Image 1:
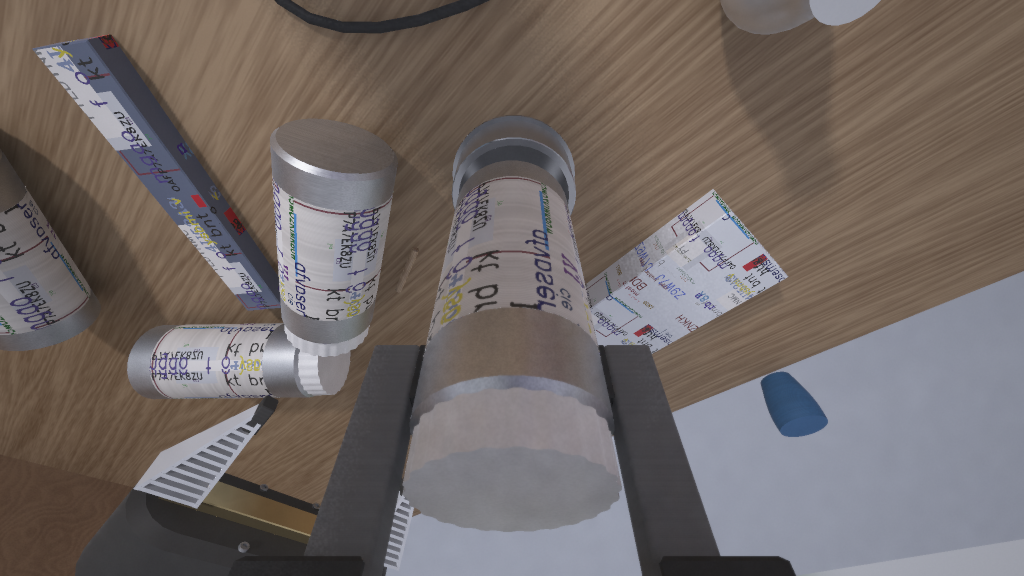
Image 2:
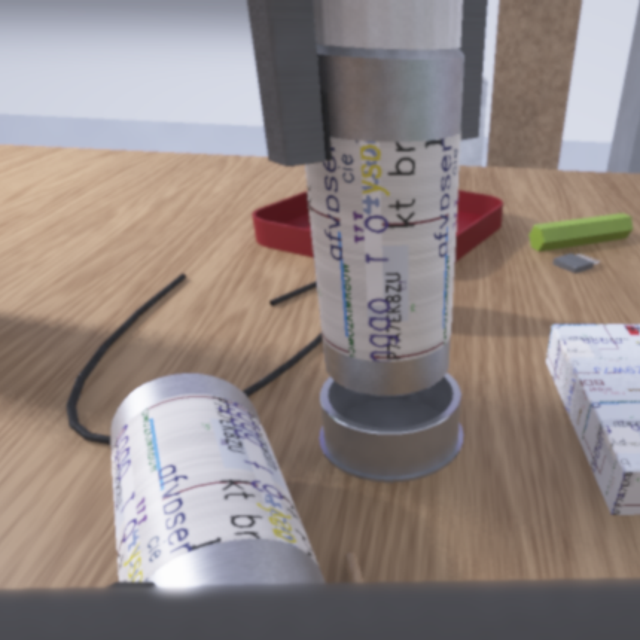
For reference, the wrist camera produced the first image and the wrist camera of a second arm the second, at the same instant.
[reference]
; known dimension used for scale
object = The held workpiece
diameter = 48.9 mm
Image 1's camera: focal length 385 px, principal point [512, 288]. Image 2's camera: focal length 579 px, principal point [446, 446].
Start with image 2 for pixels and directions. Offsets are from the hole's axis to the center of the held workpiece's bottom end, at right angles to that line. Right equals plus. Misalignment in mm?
-1 mm
